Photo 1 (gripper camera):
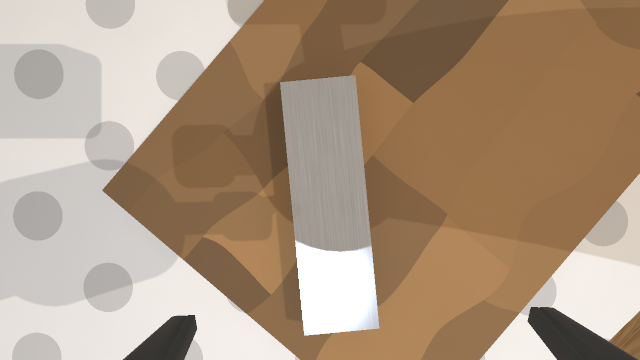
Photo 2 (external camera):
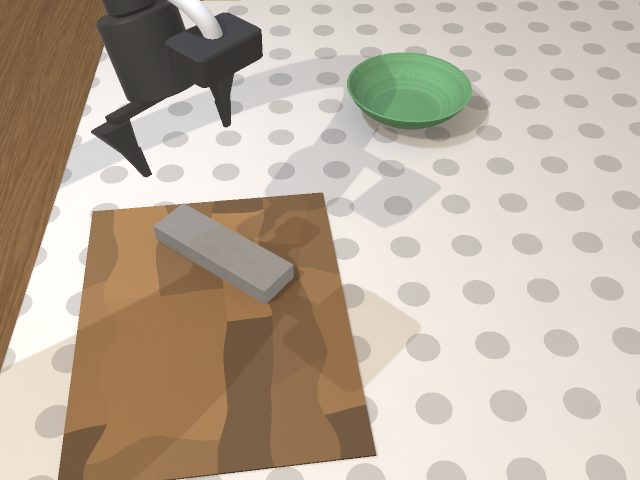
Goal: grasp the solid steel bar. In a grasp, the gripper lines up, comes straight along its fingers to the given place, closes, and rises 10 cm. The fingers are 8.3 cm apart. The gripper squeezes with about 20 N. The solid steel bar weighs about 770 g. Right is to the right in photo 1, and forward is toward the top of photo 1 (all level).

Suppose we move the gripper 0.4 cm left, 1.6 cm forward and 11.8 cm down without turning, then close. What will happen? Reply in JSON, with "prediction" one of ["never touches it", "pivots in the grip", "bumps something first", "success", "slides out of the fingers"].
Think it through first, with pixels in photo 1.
Open fingertips: (260, 212) and (403, 209)
Their height above the table: 0.3 cm
Way in: clear.
The fingers overlap it by 1.7 cm from their tips.
Width at the pads: 4.1 cm
Once gripped, the pads press on it about 5° from head-on.
Weight: about 770 g
Center of mass: (329, 204)
The pads can hold that.
Answer: {"prediction": "success"}

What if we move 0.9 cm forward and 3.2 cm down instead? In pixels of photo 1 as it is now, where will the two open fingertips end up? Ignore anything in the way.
(228, 256) and (473, 251)

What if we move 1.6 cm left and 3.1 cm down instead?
(181, 284) and (428, 278)

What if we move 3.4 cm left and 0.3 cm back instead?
(59, 331) and (391, 323)
